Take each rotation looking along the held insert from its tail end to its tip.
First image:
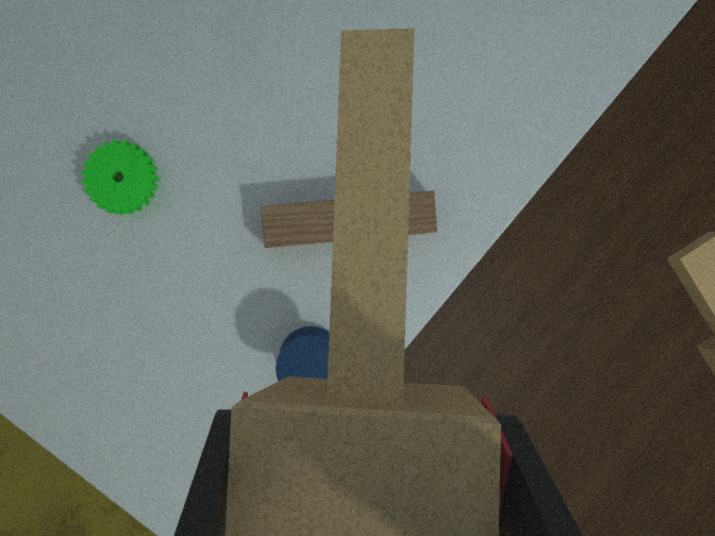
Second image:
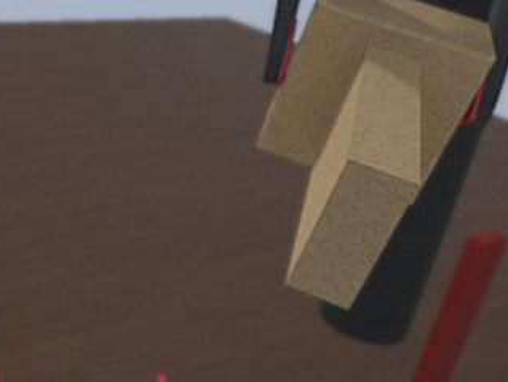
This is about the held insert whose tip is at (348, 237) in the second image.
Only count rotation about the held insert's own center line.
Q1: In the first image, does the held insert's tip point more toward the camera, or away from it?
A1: away
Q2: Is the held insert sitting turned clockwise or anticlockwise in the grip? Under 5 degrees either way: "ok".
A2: anticlockwise
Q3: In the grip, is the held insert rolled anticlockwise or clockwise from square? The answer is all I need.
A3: anticlockwise
